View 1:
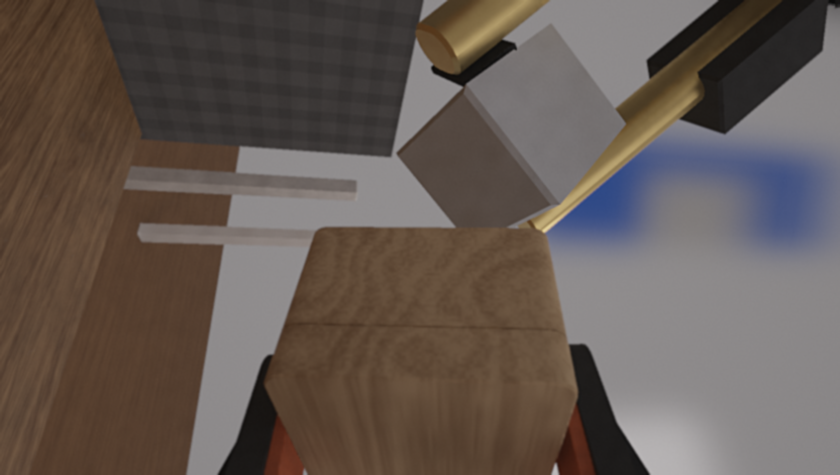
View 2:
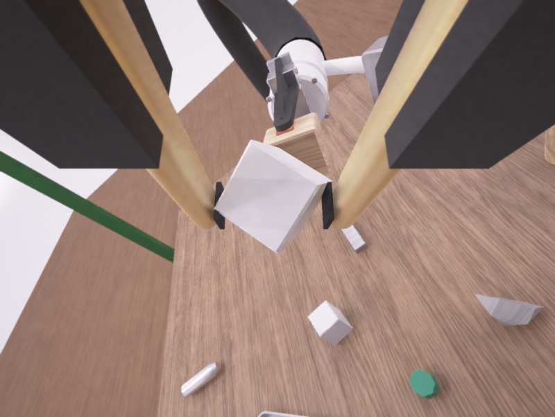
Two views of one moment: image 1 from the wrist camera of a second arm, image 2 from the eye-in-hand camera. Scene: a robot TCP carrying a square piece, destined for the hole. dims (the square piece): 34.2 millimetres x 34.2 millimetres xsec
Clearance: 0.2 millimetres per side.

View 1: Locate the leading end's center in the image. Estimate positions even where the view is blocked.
(467, 178)

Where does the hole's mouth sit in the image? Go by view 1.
(431, 305)

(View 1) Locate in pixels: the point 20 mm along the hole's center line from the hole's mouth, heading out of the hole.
(435, 234)

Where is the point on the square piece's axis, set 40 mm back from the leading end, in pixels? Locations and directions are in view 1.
(540, 111)

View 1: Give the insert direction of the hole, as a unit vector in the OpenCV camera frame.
[-0.06, 0.67, -0.74]

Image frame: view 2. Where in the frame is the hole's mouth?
(297, 163)

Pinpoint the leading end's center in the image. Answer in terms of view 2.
(289, 191)

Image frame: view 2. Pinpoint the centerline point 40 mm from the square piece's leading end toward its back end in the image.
(266, 196)

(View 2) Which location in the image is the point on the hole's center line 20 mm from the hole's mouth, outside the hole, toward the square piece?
(296, 179)

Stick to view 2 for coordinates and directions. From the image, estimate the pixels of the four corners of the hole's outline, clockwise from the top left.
(263, 149), (314, 131), (330, 176), (283, 190)

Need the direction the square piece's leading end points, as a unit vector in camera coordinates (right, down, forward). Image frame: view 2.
[0.29, -0.12, 0.95]

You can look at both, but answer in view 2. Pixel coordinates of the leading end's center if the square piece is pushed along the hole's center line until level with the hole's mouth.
(293, 154)

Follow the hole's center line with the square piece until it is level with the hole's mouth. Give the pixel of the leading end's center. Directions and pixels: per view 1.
(469, 306)

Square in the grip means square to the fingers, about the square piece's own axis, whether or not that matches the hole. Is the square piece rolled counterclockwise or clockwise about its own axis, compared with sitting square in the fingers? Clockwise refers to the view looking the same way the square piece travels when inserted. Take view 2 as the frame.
Clockwise

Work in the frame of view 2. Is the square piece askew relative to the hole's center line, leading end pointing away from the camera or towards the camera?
Away

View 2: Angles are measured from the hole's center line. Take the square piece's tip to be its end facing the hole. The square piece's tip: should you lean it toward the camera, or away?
toward

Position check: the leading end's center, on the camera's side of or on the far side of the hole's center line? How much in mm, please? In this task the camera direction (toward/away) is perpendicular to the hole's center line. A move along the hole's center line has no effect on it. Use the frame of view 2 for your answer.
Camera's side, 6 mm

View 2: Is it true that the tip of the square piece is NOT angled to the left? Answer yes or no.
yes

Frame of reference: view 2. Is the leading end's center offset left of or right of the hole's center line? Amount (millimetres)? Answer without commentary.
Left, 3 mm

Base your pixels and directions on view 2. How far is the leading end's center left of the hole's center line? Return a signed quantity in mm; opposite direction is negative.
3
